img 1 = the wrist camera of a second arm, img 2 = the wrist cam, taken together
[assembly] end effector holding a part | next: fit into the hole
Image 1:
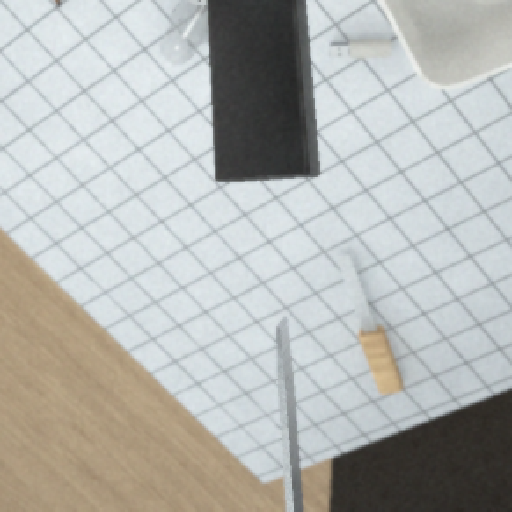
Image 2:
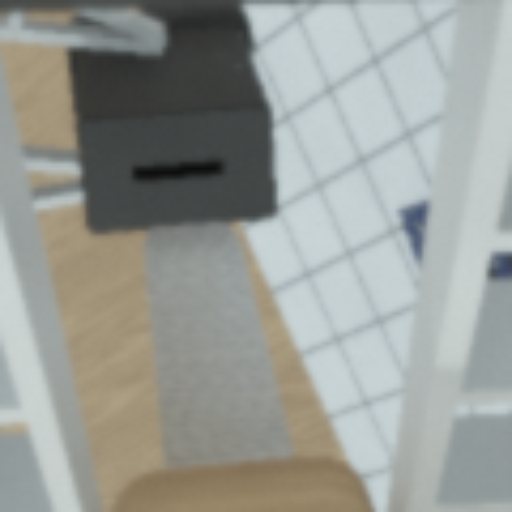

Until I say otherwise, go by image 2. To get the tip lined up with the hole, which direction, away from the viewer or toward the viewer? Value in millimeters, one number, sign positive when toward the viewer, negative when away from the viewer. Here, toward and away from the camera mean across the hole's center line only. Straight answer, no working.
0.0

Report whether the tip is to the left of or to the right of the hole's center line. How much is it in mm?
0.0 mm

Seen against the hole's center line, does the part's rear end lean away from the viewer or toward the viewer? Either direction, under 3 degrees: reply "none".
none

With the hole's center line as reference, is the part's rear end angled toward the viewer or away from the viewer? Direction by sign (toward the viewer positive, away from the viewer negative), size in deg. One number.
0

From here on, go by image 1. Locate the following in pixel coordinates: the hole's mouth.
[272, 179]

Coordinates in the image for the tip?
[281, 321]

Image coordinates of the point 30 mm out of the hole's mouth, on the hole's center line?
[285, 378]

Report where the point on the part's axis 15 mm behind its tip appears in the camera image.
[289, 428]

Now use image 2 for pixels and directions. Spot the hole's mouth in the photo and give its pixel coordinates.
[178, 170]

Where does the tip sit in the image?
[188, 226]

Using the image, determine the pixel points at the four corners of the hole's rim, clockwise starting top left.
[132, 167], [223, 159], [224, 174], [133, 182]

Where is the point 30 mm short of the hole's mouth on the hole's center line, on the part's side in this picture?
[192, 250]

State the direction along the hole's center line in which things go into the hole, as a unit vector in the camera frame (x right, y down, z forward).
[-0.10, -0.49, 0.87]

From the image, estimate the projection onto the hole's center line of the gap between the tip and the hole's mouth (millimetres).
21.9

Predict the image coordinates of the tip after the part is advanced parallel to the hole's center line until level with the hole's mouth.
[178, 170]

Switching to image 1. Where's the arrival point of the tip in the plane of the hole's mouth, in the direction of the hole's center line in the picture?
[272, 179]

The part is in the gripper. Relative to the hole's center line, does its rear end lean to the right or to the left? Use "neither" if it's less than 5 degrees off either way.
neither
